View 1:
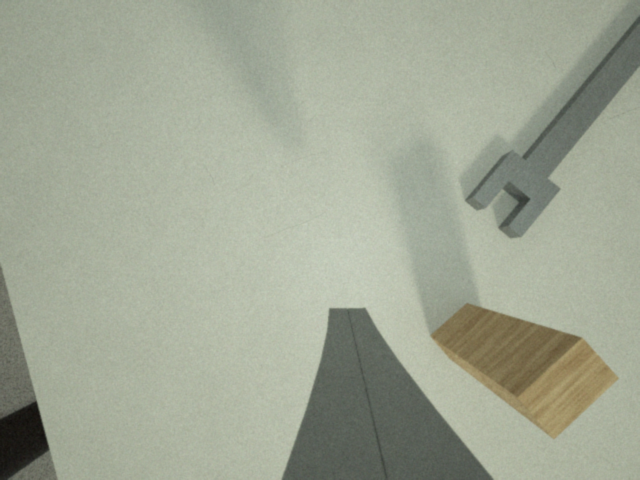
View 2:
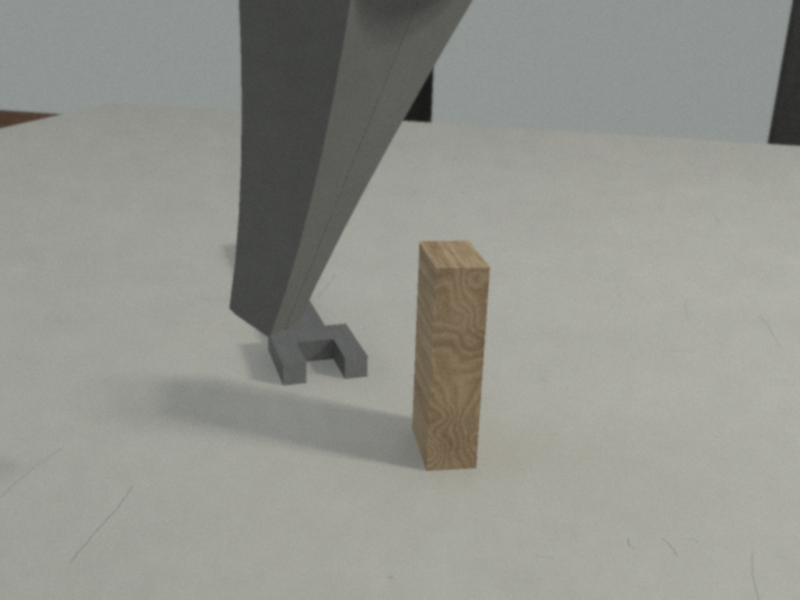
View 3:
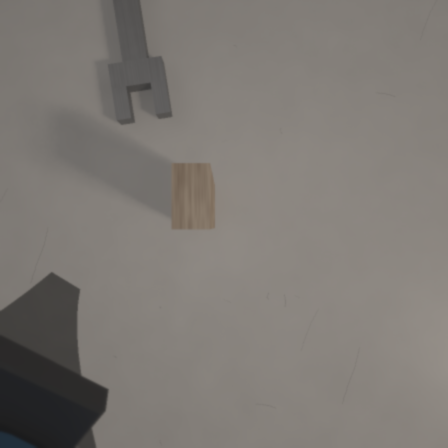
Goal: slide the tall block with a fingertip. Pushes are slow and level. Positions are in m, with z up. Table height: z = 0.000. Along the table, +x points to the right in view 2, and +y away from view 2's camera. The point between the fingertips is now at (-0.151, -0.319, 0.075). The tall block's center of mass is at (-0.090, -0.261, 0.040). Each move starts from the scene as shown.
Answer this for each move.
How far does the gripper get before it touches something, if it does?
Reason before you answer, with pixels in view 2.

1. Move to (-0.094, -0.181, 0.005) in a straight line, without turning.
Path of the gripper's tip: (263, 320) to (426, 354)
Height above the table: 0.075 m to 0.005 m
After 0.071 m, a finger hits the tall block at (427, 253).
Answer: About 0.071 m

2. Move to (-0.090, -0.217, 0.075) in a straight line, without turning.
Path of the gripper's tip: (263, 320) to (447, 234)
Height above the table: 0.075 m to 0.075 m
After 0.072 m, a finger hits the tall block at (424, 249).
Answer: About 0.072 m
